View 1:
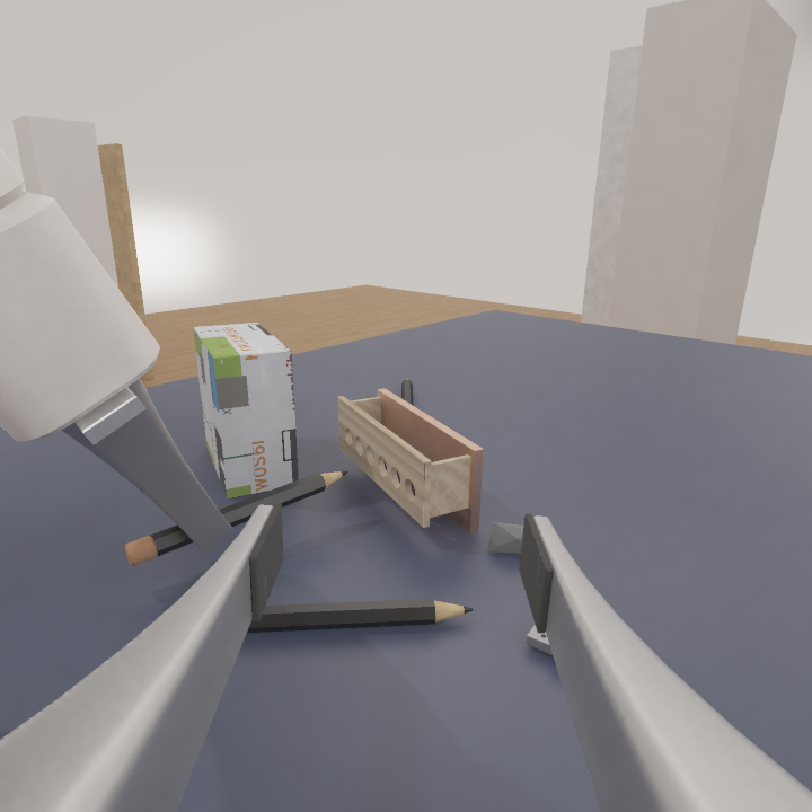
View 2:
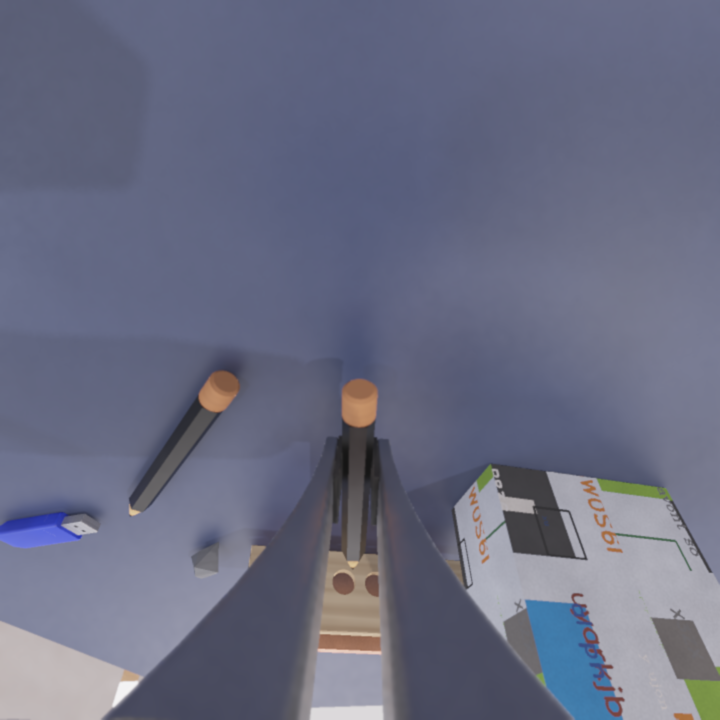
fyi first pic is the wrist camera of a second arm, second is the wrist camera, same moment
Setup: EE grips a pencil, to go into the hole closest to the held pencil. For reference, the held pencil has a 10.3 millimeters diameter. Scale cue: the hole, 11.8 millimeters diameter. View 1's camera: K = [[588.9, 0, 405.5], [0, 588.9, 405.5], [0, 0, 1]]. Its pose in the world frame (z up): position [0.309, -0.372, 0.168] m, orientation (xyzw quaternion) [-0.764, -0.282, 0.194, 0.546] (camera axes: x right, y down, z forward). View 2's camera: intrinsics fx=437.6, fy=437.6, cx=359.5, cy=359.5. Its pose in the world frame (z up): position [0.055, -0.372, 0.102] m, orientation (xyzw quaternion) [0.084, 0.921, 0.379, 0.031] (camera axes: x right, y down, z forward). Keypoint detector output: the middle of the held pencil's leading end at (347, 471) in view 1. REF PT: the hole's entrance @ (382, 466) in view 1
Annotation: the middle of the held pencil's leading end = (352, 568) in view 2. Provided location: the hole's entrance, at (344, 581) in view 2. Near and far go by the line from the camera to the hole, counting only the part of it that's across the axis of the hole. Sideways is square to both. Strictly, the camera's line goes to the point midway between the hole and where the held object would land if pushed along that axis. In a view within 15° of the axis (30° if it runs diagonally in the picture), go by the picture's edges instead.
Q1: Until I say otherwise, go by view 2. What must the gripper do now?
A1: Tilt the pencil's rear end 11° right, pivoting on its leading end. Shift the pencil 0.7 mm left and 0.8 mm away from the camera. Then push it straight in.
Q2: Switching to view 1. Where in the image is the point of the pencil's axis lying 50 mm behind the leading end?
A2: (263, 503)
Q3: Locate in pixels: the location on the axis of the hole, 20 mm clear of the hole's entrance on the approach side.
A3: (349, 473)
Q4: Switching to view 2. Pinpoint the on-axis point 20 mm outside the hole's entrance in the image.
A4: (351, 566)
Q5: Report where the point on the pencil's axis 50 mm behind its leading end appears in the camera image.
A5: (355, 510)
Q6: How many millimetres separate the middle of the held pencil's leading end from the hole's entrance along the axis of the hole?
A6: 21.3 mm
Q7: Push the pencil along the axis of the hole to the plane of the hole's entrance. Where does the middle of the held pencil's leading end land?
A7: (344, 584)
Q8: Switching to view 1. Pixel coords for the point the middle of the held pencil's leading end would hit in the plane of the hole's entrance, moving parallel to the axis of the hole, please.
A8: (382, 464)
